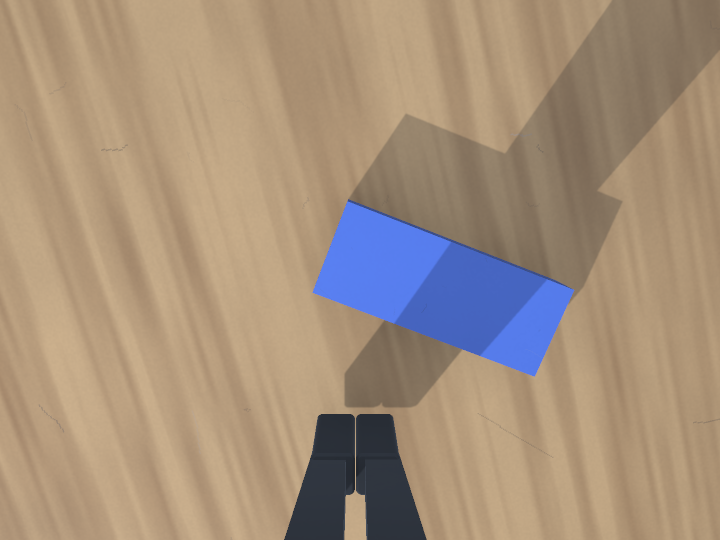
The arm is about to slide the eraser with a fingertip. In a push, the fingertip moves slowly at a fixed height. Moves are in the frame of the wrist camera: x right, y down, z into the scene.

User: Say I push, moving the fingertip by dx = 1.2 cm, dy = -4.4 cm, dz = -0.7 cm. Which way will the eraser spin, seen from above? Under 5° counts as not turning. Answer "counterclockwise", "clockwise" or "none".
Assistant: clockwise

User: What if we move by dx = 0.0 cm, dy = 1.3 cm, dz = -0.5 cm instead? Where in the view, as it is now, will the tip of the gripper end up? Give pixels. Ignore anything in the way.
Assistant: [355, 493]
